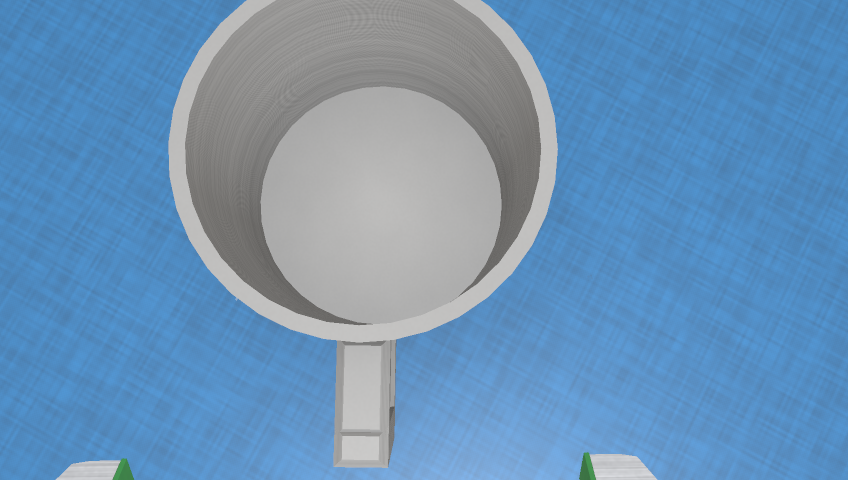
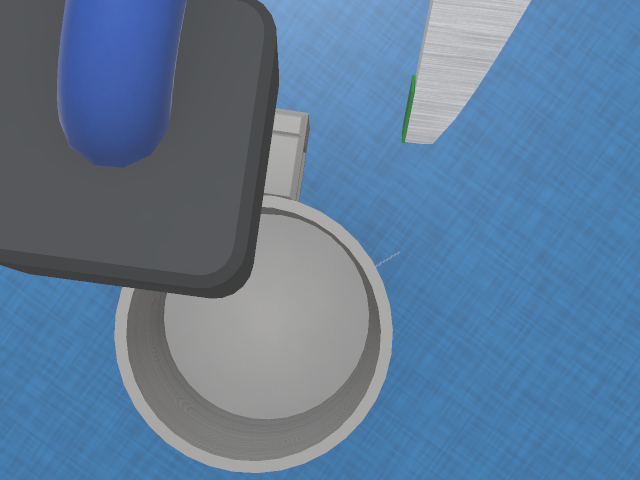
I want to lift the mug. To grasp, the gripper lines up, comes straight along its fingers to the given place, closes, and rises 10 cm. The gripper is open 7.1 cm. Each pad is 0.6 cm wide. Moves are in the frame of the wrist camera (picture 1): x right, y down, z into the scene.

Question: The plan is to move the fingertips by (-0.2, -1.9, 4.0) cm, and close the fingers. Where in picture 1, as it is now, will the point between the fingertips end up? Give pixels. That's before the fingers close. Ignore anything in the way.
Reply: (367, 318)

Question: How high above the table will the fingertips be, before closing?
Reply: 6.8 cm

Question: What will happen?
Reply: It slips out as the fingers close.
